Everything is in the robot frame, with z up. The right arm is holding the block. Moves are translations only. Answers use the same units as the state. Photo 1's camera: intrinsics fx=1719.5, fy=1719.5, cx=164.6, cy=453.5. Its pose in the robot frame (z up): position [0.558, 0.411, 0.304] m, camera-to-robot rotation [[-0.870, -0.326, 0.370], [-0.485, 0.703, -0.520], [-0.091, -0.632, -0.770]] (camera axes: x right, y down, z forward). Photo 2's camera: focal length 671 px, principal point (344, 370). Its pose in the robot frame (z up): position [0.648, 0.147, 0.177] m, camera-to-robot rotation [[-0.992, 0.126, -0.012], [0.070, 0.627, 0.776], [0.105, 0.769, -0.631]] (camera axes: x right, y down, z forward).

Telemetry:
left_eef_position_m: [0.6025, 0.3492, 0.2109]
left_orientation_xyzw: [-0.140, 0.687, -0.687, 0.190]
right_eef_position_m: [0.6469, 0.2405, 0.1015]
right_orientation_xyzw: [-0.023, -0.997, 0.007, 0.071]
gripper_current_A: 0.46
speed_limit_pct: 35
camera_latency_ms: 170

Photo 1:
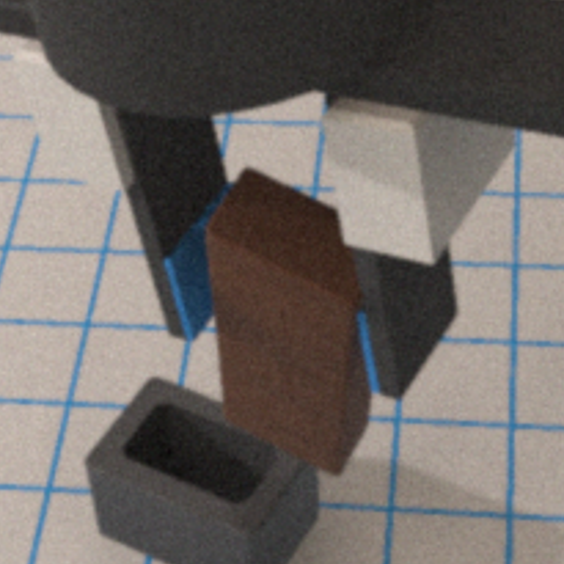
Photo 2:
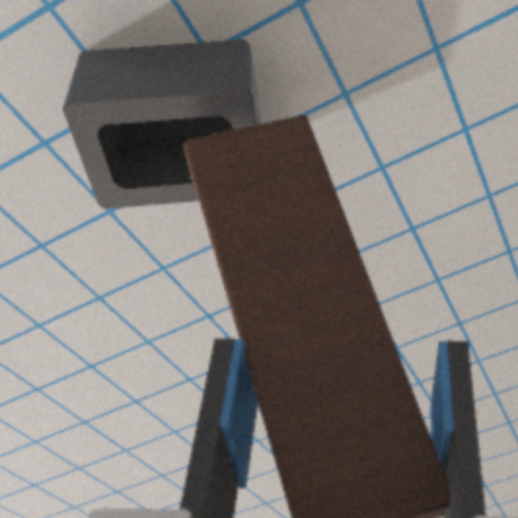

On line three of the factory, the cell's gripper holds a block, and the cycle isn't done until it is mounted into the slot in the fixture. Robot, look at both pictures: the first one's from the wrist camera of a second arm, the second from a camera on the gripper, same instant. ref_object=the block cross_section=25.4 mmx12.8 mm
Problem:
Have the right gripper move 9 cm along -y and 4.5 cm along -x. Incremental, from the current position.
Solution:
[-0.0450, -0.0900, 0.0000]
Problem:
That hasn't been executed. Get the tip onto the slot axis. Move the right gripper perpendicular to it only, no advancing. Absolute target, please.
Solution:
[0.6653, 0.2468, 0.1015]
